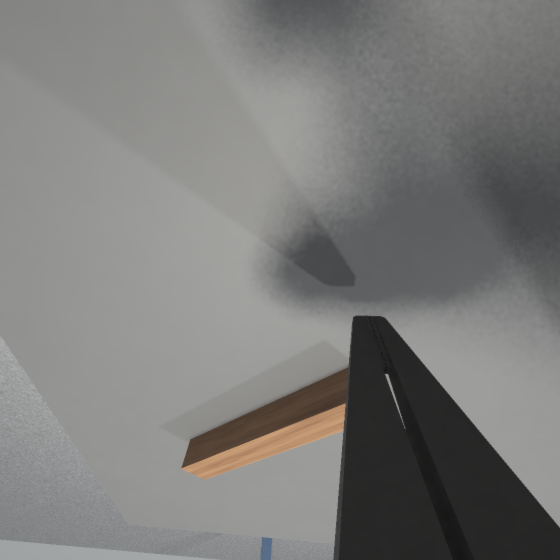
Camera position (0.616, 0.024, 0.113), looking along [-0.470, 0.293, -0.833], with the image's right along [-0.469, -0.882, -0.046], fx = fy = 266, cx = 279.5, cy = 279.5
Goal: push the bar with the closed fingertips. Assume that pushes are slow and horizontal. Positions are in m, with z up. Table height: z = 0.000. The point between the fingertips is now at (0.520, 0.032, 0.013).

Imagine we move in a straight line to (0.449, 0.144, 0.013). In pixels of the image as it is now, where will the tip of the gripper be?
(249, 433)

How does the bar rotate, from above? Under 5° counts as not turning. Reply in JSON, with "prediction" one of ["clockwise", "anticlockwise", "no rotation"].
{"prediction": "no rotation"}
